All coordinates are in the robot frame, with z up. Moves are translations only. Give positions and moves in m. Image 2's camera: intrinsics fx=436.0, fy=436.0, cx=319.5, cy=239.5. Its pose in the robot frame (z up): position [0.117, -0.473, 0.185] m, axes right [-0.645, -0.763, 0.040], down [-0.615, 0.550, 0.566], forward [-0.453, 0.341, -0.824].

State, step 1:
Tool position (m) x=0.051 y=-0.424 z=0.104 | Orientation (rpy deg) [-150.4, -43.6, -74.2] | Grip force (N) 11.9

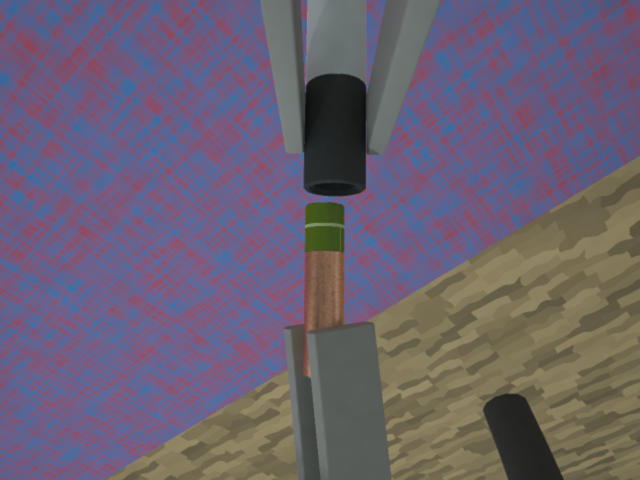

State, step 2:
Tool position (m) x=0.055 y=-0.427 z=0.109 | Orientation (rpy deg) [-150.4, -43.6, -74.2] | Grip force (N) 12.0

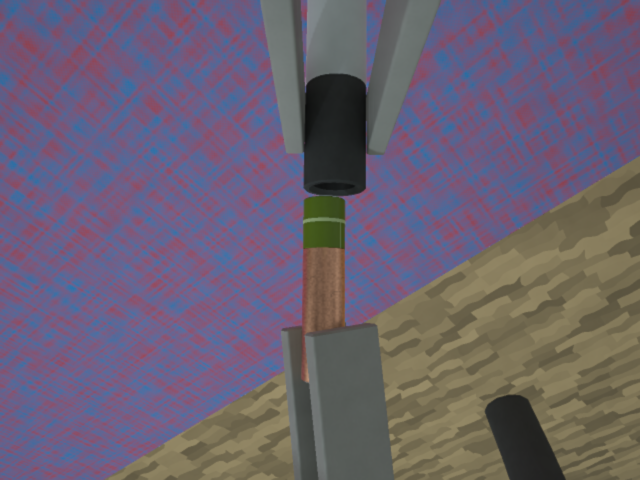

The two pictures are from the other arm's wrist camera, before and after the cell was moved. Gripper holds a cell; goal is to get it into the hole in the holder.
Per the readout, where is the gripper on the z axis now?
0.109 m
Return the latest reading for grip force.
12.0 N
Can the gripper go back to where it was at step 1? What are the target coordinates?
x=0.051 y=-0.424 z=0.104
